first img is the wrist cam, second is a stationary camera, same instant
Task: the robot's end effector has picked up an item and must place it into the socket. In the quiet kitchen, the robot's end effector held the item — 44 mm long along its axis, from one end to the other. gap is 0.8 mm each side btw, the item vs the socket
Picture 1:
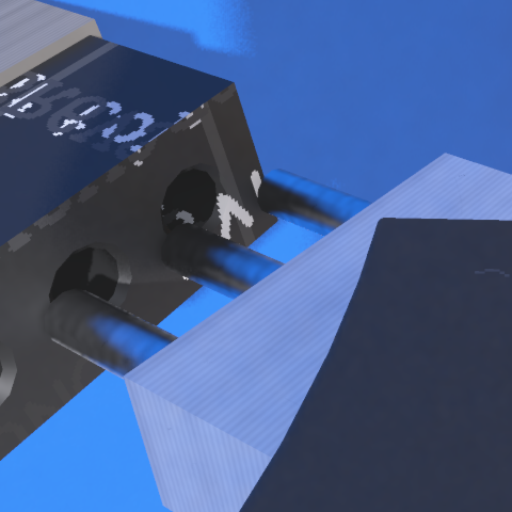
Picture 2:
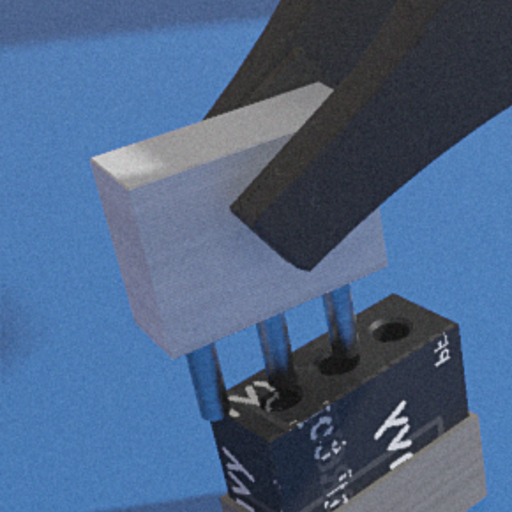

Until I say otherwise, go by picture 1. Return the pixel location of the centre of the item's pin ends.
x=182, y=247

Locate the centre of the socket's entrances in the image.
x=92, y=286

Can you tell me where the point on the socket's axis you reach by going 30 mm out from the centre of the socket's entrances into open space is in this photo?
x=372, y=426

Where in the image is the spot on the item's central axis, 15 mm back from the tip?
x=305, y=302

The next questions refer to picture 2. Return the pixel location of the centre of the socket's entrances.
x=336, y=361

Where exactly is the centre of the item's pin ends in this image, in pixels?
x=282, y=380

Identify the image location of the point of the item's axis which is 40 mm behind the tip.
x=236, y=158

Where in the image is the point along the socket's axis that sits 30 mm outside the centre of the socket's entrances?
x=308, y=201

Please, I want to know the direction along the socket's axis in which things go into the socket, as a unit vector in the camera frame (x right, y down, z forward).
[0.05, 0.83, 0.55]

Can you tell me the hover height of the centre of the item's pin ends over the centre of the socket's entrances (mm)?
0.2 mm

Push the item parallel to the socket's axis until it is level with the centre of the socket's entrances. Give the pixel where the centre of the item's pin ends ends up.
x=283, y=381

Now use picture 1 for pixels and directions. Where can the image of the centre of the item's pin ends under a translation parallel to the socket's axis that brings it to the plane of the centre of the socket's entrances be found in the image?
x=181, y=246

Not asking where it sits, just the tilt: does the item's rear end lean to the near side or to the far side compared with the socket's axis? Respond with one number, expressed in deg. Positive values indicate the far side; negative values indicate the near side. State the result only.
0

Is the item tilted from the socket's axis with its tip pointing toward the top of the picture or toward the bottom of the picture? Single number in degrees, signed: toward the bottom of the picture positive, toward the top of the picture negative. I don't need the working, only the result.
0

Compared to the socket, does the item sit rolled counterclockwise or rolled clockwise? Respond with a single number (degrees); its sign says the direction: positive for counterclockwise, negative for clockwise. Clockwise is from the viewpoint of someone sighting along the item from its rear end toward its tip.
-9

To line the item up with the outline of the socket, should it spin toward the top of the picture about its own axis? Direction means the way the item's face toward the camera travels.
no

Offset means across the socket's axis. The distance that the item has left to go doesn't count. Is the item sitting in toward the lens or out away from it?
out

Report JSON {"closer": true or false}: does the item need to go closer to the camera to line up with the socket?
{"closer": true}

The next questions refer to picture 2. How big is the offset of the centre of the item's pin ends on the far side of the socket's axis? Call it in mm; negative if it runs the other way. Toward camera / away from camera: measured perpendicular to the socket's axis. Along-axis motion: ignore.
-2.6

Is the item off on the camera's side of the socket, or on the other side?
the camera's side

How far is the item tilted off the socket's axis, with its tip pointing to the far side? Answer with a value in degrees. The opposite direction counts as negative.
0
